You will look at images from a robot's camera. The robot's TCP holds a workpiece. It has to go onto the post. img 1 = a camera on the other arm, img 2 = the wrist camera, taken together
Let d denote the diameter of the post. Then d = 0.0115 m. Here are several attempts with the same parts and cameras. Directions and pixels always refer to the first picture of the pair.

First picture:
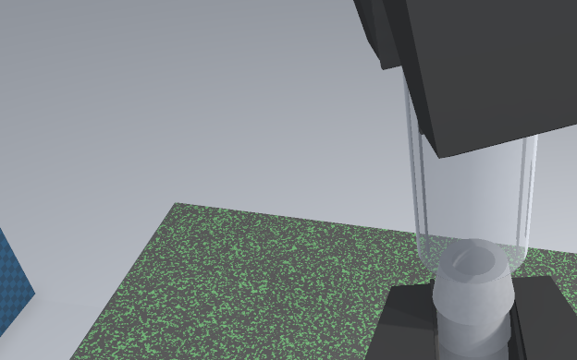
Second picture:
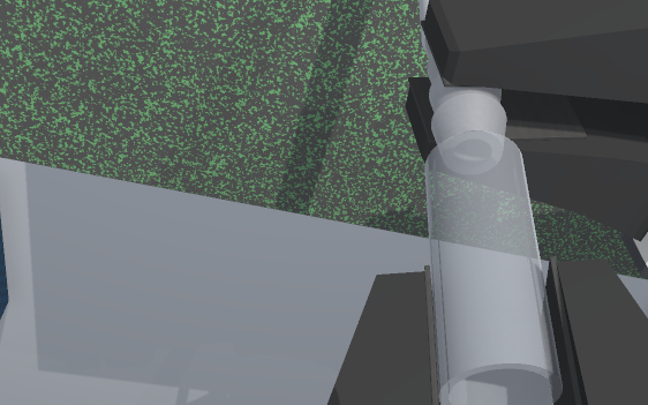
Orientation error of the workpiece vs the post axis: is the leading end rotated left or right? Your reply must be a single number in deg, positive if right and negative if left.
0
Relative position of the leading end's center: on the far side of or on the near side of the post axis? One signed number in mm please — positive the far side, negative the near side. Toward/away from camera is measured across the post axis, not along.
0
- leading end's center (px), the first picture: x=472, y=246
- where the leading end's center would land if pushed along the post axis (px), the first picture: x=472, y=260

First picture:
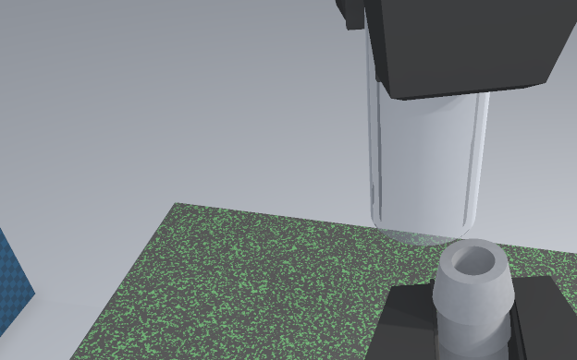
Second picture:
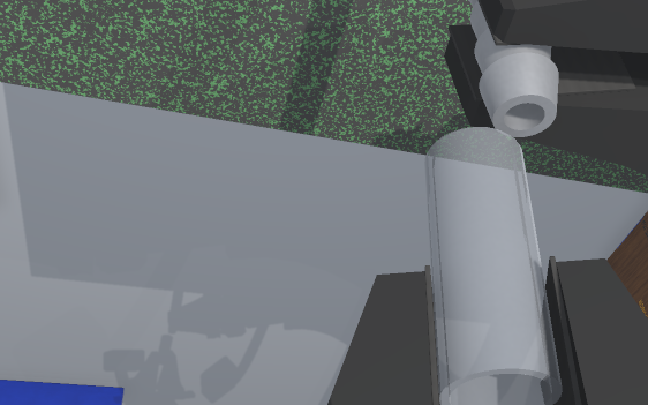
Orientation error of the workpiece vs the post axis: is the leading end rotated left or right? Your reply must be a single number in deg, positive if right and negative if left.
-5
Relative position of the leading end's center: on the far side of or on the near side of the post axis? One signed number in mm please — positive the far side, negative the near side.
+6
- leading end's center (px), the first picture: x=423, y=214
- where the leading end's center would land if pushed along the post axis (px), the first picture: x=424, y=234

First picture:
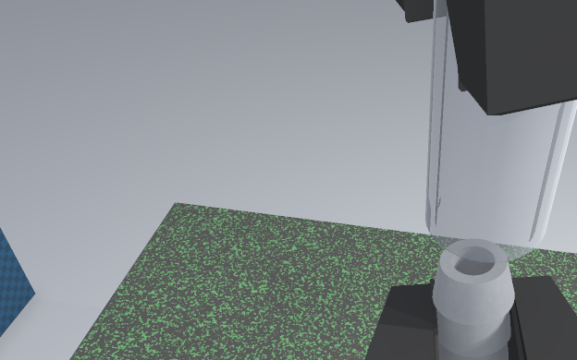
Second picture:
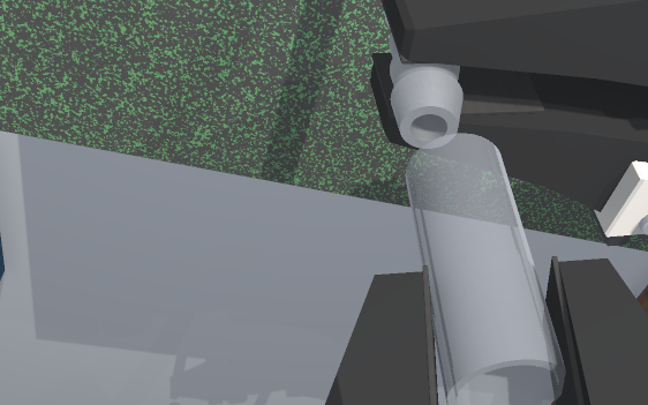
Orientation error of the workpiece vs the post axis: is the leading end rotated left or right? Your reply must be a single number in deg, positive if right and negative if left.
-5
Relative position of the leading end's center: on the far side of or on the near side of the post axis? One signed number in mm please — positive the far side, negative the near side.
-3
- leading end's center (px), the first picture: x=485, y=220
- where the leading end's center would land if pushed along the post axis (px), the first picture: x=484, y=275

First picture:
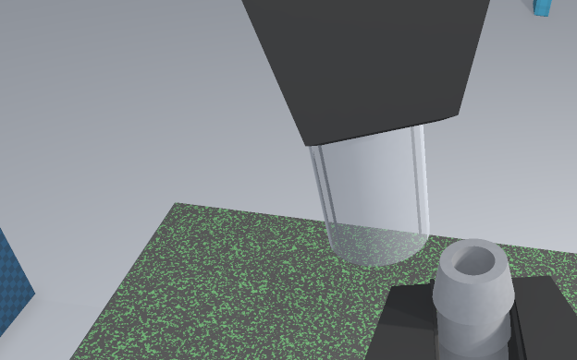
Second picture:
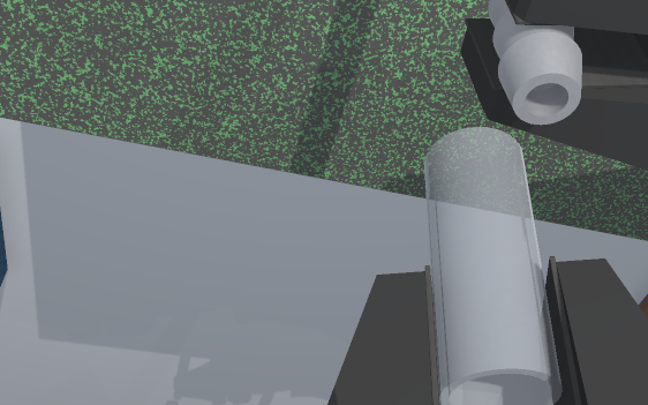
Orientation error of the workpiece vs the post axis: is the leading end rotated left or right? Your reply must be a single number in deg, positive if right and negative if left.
0
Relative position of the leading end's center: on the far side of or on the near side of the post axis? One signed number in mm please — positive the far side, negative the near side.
+7
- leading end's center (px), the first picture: x=379, y=233
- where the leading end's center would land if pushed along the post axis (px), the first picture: x=379, y=234

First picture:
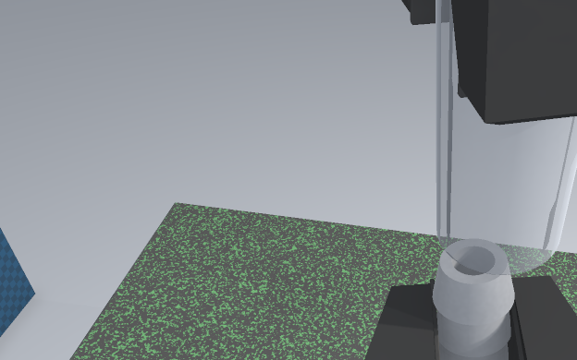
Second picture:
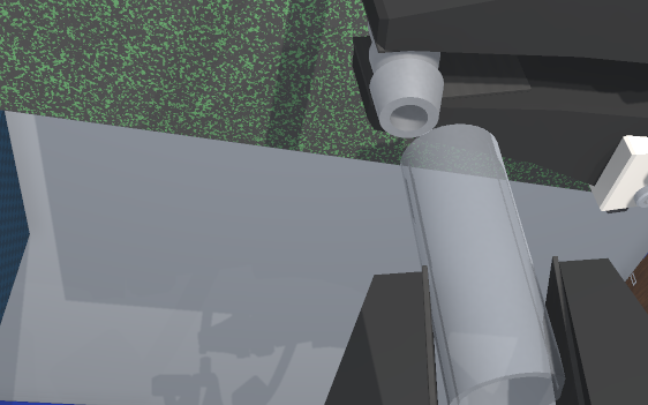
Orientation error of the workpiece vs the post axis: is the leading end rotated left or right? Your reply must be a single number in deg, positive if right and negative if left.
-3
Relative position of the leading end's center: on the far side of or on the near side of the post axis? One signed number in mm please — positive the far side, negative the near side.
-5
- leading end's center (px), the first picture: x=497, y=229
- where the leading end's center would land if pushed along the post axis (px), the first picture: x=495, y=285
